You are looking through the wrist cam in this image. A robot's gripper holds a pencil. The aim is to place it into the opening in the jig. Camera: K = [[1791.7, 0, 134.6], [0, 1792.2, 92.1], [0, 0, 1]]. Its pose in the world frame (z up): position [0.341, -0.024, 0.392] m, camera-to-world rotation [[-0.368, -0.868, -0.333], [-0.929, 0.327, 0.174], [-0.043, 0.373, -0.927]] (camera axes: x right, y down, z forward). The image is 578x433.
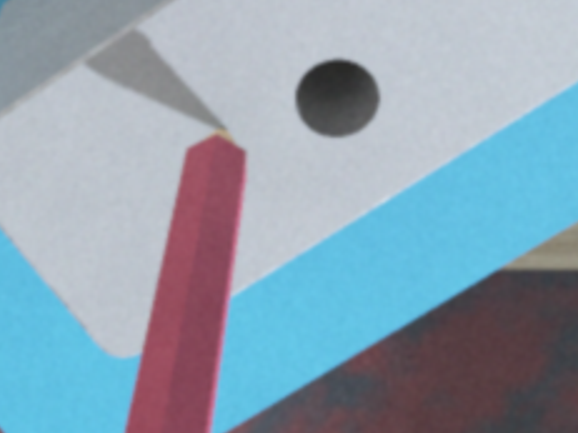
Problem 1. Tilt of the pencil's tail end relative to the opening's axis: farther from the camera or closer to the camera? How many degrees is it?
0°
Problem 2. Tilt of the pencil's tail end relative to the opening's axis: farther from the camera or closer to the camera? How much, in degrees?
0°
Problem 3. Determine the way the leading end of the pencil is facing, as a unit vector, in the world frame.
[-0.02, -0.07, -1.00]
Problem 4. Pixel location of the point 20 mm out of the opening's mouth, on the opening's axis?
[346, 154]
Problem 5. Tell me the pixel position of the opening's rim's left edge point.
[294, 102]
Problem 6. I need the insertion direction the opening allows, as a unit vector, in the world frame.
[0.00, 0.00, -1.00]
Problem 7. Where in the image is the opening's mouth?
[337, 98]
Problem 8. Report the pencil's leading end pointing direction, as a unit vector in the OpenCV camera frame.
[0.12, -0.38, 0.92]
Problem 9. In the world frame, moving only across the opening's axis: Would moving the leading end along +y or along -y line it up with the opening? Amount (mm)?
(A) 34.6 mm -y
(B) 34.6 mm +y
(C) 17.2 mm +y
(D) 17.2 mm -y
D
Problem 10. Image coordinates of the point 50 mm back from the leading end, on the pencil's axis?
[193, 293]
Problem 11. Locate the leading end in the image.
[222, 129]
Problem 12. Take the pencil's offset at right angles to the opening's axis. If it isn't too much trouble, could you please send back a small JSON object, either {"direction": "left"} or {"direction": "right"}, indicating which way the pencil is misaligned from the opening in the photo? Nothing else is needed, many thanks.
{"direction": "left"}
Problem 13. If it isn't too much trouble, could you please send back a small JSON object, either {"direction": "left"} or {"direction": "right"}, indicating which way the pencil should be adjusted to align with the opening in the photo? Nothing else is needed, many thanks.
{"direction": "right"}
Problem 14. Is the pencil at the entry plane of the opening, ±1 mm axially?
Yes
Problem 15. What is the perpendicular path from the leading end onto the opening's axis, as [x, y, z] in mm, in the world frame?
[-1.4, -17.2, 0.0]
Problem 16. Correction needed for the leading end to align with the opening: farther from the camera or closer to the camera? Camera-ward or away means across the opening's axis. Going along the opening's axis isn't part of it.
Closer
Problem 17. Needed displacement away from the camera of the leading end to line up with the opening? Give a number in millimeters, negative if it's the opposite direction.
-3.2
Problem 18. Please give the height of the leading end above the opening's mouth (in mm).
0.2 mm
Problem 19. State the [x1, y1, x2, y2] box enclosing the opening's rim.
[294, 59, 379, 137]
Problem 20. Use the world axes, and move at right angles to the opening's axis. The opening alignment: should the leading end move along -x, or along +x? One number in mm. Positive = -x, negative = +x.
1.4
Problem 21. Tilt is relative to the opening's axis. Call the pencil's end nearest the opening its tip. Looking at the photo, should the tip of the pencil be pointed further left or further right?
It should be pointed further left.
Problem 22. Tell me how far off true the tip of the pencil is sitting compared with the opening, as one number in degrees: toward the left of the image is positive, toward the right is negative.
-4°
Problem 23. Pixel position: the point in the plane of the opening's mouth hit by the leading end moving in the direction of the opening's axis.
[222, 128]
